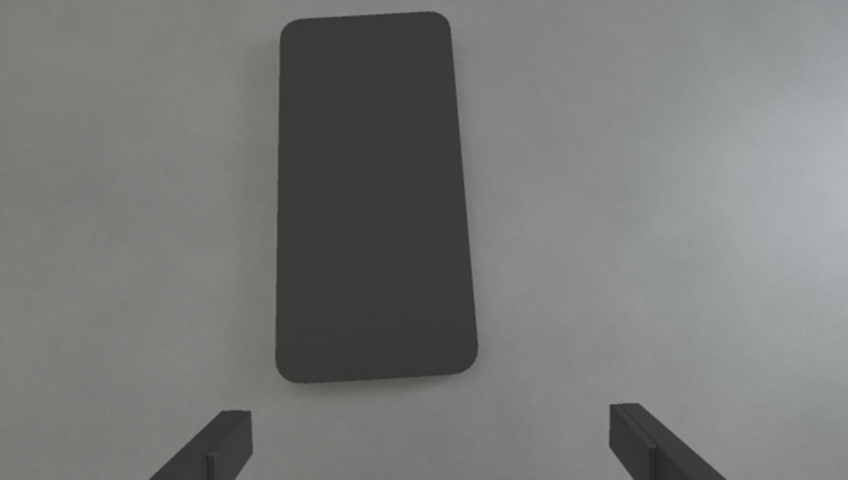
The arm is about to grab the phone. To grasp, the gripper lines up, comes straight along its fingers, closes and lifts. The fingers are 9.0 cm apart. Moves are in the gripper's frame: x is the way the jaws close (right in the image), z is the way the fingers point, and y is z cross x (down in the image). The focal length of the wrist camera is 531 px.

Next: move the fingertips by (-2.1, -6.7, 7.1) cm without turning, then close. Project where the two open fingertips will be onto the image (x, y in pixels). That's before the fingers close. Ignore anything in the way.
(251, 178) and (490, 173)

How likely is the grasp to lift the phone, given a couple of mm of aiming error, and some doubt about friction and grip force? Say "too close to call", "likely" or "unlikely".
likely
